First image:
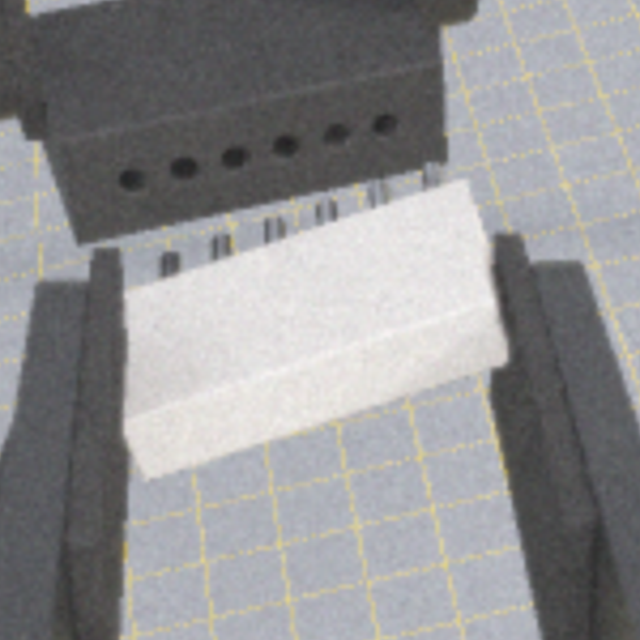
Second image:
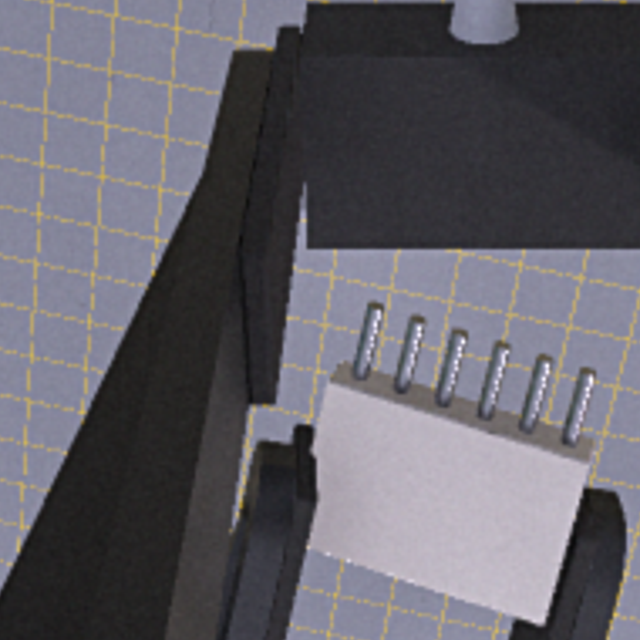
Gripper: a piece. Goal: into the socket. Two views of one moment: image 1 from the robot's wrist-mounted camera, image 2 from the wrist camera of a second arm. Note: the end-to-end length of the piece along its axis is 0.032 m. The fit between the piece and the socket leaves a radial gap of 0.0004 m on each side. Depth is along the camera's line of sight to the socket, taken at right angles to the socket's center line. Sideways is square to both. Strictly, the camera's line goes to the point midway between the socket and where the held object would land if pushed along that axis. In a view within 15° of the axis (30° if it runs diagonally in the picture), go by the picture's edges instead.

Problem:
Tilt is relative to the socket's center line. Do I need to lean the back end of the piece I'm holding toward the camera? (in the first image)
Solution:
No.
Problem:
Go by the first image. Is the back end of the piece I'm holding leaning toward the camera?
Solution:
Yes.
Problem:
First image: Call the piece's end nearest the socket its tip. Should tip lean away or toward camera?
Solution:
toward
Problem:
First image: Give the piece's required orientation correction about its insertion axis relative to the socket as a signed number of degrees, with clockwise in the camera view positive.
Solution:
14°
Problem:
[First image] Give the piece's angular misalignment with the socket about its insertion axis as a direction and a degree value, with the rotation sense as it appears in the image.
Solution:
anticlockwise 14 deg
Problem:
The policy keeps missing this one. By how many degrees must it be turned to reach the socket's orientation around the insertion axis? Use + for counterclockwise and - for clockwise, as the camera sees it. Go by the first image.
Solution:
-14°
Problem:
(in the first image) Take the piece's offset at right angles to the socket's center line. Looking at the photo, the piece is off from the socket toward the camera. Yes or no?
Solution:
Yes
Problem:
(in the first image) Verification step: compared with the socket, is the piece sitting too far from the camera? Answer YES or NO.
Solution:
NO
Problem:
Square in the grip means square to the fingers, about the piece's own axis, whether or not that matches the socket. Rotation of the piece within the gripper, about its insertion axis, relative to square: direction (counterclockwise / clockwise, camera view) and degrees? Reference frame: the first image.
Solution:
counterclockwise, 18°
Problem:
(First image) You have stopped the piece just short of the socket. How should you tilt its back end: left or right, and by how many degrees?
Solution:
Right, 9°
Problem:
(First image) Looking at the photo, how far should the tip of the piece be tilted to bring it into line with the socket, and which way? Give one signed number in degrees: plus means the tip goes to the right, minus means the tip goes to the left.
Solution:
-9°
